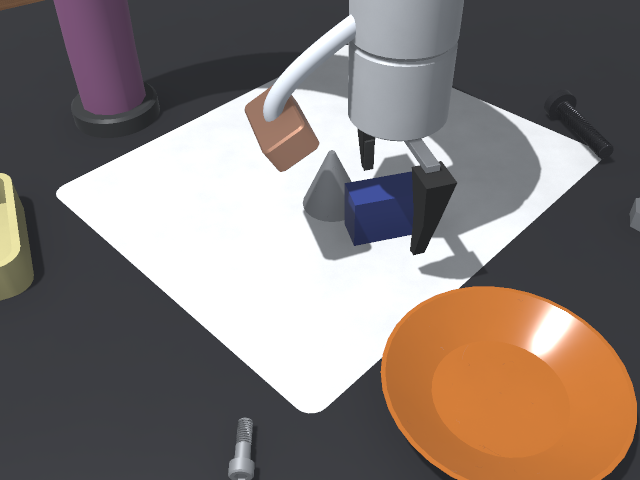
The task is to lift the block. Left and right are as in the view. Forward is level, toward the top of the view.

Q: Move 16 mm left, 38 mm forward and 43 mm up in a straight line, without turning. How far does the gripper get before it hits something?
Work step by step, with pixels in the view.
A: Path of the gripper's tip: (390, 207) to (371, 139)
Height above the table: 25 mm to 67 mm
Nothing is in the way.
Answer: All the way
